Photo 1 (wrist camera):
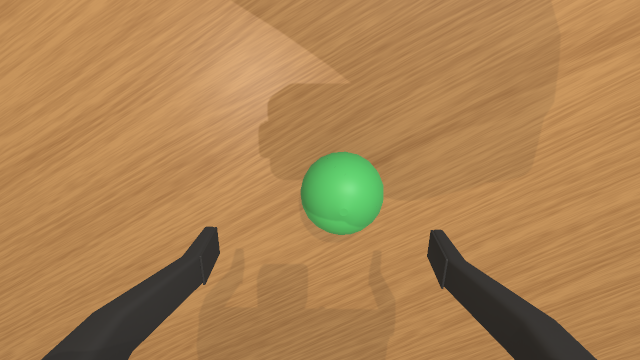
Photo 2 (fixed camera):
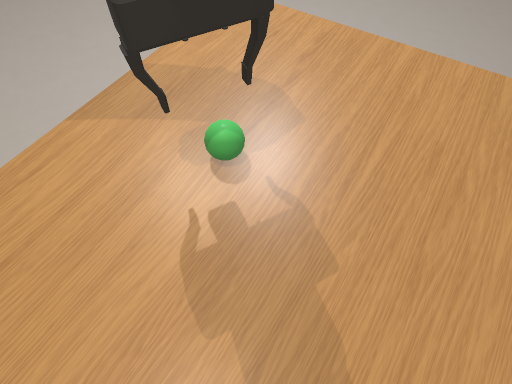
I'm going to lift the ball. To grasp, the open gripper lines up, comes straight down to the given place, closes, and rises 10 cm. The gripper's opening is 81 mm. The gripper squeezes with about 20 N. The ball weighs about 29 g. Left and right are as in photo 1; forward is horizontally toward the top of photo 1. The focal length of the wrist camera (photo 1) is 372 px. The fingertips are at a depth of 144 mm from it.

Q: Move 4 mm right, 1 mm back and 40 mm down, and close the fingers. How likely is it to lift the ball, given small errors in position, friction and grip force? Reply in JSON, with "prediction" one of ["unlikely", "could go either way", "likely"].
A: {"prediction": "unlikely"}
